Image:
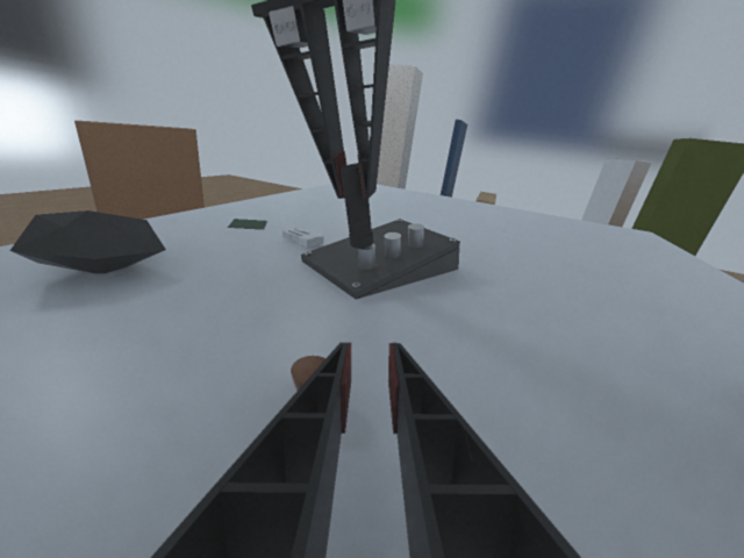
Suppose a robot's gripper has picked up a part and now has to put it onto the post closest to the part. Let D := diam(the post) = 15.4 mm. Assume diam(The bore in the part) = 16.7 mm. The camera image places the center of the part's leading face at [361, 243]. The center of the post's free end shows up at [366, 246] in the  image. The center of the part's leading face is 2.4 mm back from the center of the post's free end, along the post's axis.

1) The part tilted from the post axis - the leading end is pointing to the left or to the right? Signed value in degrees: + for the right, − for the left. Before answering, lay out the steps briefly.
Leading end at [361, 243]
50 mm back along its center line: [355, 185]
If it were straight, that would be at [358, 185]
The difference has a component of 3.3 px to the left
At about 1.27 px/mm, that's 3.3 / 1.27 = 2.6 mm
Its tail end leans asin(2.6 / 50) = 3° that way, so its leading end points to the right
Final answer: 3
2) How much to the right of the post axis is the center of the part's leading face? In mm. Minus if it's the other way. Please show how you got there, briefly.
Leading end at [361, 243], post at [366, 246]
Gap along the axis ≈ 2.4 mm
Pushed straight on, it lands at [362, 245]
Its miss has a component of 4.2 px to the left
Scale that way ≈ 1.14 px/mm
Offset = 4.2 / 1.14 = 3.7 mm
Final answer: -3.7
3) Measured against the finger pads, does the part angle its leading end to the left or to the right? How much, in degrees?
Left, 2 degrees
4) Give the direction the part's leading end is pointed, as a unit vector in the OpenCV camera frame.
[0.09, 0.84, 0.54]
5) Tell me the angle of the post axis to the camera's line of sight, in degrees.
64 degrees
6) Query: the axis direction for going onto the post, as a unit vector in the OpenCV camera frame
[0.03, 0.85, 0.53]
